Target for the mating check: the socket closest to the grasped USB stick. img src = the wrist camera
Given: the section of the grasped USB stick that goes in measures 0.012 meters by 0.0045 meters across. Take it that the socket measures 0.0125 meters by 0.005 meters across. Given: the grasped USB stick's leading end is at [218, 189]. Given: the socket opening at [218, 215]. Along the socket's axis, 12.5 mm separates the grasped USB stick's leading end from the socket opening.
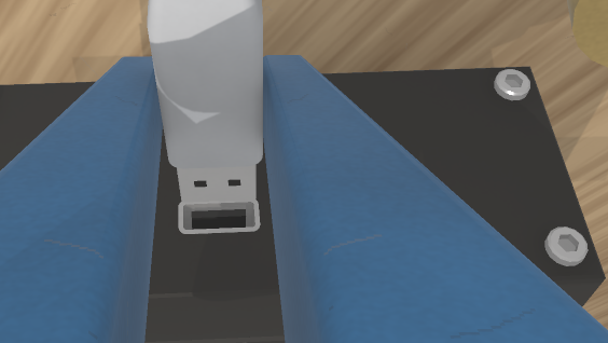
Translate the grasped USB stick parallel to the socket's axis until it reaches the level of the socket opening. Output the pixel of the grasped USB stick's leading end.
[218, 227]

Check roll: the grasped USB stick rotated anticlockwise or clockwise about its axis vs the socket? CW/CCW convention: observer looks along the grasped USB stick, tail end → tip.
clockwise

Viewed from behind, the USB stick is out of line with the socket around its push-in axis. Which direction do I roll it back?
Counterclockwise

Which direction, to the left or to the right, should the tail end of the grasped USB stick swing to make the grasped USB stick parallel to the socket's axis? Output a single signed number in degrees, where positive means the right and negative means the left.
2

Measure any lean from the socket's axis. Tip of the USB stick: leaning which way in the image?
Right

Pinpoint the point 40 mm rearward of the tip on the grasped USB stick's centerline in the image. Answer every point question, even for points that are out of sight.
[205, 23]

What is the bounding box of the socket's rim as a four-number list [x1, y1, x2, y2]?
[182, 201, 255, 230]

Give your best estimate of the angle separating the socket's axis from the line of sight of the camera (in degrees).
29°

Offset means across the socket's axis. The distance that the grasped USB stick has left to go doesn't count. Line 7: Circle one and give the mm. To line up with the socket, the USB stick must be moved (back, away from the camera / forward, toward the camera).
Back, away from the camera, 2 mm

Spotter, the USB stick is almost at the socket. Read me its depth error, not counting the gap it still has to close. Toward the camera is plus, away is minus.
+2 mm

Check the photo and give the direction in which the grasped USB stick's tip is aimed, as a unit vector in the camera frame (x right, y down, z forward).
[0.03, 0.62, 0.78]
